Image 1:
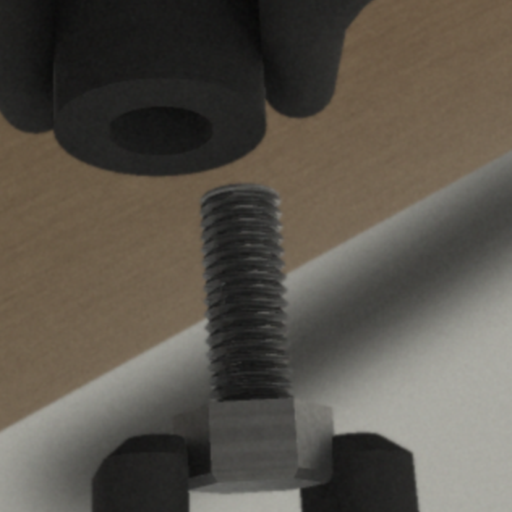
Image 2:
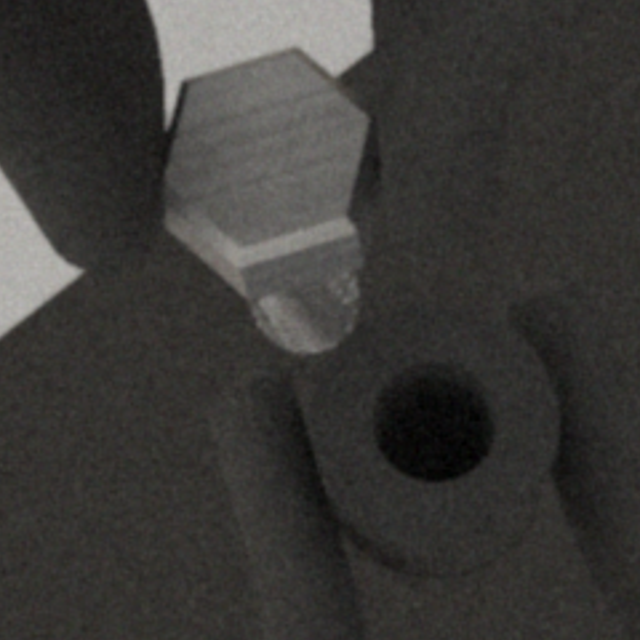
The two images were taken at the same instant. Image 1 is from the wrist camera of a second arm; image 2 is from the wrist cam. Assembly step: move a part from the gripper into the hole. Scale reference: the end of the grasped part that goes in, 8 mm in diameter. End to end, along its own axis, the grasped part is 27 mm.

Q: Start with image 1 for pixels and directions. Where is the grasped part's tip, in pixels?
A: (239, 197)

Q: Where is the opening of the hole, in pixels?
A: (160, 132)

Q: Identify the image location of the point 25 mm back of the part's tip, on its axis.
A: (255, 458)

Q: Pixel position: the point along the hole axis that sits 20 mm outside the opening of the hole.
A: (166, 354)

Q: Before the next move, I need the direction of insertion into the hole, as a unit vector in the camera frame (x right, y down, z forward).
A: [-0.05, -0.94, 0.35]

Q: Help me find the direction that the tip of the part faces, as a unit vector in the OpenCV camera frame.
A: [-0.05, -0.95, 0.31]

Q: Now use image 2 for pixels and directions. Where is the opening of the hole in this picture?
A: (435, 421)

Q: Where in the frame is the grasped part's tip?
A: (307, 304)

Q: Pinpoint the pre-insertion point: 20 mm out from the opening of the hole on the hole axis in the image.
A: (435, 348)

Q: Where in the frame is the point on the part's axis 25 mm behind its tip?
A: (271, 166)

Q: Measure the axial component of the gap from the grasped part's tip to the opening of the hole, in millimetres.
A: 1.9 mm

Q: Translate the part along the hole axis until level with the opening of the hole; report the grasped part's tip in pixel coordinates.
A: (309, 312)

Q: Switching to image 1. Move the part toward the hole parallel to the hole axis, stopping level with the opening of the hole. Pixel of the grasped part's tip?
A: (238, 179)

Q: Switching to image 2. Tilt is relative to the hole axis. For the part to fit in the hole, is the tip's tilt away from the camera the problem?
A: No

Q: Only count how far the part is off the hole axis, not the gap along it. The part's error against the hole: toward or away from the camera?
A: Away

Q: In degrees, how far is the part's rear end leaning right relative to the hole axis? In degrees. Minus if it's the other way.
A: -1

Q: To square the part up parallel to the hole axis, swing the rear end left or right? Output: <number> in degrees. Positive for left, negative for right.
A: -1
